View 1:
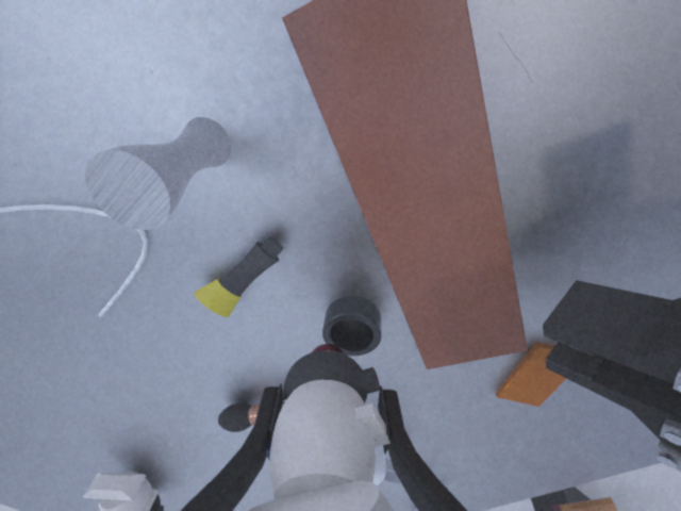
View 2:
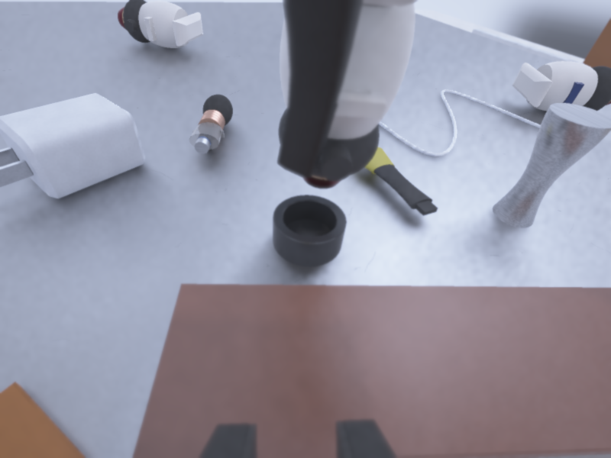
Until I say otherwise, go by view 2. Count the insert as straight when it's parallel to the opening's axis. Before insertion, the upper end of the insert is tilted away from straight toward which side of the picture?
Right
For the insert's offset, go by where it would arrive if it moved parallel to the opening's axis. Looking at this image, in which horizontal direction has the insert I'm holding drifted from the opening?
To the right.
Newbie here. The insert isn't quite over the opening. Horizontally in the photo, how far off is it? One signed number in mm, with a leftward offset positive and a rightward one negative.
-2.0 mm
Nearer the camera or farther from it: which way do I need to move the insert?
Nearer the camera.
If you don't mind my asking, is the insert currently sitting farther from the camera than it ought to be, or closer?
farther
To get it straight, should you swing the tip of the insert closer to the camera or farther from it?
closer
